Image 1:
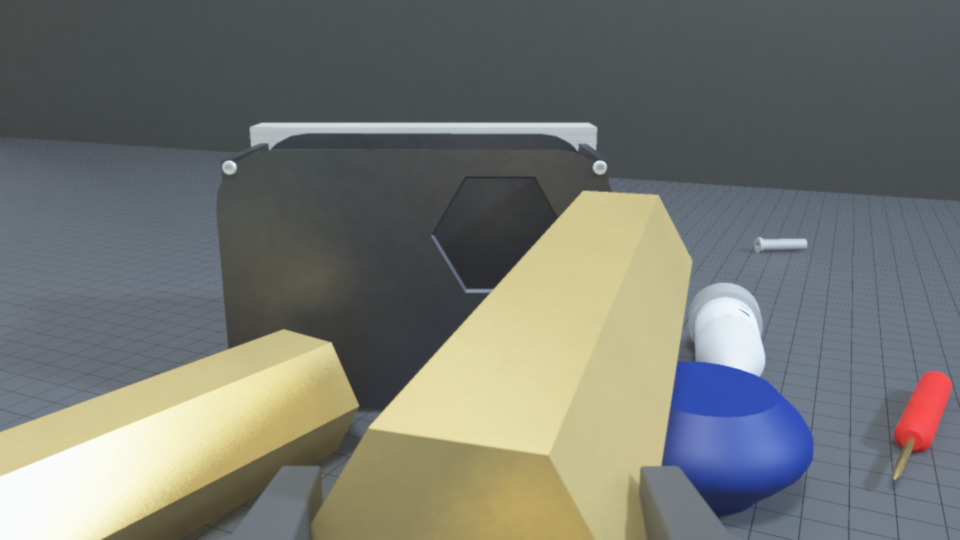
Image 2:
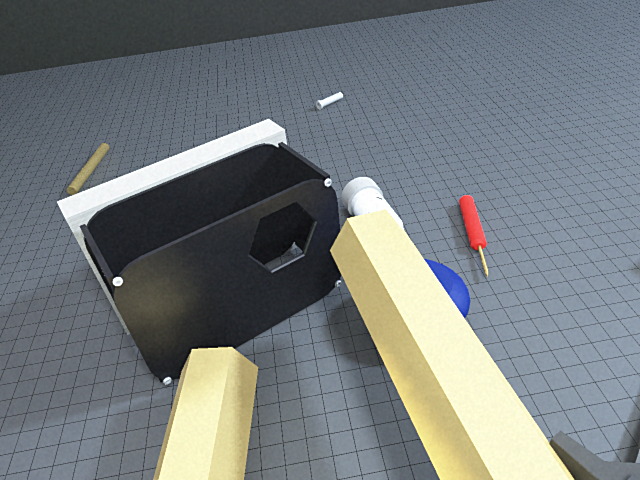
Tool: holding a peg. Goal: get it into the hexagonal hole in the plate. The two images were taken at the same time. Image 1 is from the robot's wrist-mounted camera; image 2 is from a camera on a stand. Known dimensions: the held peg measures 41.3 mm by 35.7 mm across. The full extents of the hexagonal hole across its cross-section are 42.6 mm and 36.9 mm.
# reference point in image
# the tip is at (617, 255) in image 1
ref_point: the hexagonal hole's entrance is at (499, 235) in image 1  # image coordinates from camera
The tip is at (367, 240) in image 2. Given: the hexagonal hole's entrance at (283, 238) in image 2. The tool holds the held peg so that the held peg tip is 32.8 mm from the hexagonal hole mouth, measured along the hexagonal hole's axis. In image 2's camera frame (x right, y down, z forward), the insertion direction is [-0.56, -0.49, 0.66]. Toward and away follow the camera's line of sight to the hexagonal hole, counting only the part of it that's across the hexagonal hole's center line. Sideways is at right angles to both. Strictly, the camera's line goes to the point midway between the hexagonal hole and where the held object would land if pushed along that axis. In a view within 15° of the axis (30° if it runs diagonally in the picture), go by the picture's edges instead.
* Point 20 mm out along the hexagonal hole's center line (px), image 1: (502, 250)
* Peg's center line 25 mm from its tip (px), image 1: (604, 280)
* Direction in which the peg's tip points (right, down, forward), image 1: [0.29, -0.28, 0.92]
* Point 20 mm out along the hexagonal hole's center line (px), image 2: (303, 257)
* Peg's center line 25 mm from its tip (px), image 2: (385, 272)
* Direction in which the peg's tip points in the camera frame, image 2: [-0.29, -0.62, 0.73]
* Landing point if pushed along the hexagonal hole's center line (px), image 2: (331, 211)
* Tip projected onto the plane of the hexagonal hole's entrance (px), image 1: (598, 230)
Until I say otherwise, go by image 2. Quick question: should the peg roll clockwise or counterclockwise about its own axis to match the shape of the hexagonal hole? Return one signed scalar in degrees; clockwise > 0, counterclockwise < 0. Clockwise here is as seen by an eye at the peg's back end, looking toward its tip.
0.0
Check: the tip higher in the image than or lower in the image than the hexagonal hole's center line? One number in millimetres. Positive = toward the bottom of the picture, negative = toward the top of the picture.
-28
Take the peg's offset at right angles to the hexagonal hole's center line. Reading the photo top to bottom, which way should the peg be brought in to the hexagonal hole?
Toward the bottom
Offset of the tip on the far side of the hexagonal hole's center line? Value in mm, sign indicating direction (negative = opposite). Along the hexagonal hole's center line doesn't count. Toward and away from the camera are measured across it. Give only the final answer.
15
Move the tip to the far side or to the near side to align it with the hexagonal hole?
Near side
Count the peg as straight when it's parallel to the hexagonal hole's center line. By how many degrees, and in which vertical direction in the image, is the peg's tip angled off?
15.9° up
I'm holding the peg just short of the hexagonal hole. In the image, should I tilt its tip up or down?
Down
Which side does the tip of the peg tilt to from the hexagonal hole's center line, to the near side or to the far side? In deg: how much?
8.1° to the far side
